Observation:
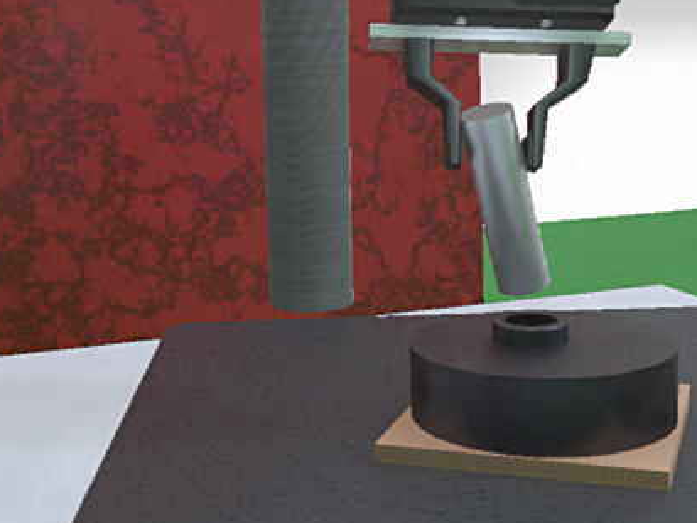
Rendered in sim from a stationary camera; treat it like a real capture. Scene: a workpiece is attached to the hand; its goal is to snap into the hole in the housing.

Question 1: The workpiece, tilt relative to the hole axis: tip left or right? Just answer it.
right

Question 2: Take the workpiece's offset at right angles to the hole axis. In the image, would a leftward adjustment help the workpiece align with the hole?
No

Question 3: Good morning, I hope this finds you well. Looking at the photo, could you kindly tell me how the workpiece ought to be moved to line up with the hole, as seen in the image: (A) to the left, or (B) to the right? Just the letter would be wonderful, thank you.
B

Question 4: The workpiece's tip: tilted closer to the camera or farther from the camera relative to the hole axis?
farther

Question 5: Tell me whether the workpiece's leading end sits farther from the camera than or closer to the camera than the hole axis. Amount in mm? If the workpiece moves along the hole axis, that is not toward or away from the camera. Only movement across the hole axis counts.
Hard to tell from this view: somewhere between 6.0 mm closer and 7.0 mm farther. A closer look or another angle would help.

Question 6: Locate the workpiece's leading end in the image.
[523, 284]

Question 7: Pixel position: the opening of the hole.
[530, 319]

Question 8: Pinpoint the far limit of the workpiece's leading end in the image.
[522, 273]

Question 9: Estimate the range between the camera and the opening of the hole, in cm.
54.4 cm

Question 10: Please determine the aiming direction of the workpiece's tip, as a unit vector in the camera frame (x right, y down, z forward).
[0.26, 0.91, 0.32]

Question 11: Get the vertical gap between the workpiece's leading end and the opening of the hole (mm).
14.8 mm

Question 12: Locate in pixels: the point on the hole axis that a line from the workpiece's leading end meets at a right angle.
[530, 286]

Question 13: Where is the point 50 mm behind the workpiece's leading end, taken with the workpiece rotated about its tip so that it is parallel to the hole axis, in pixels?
[522, 168]

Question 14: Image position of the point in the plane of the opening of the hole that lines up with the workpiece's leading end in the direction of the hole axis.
[524, 317]
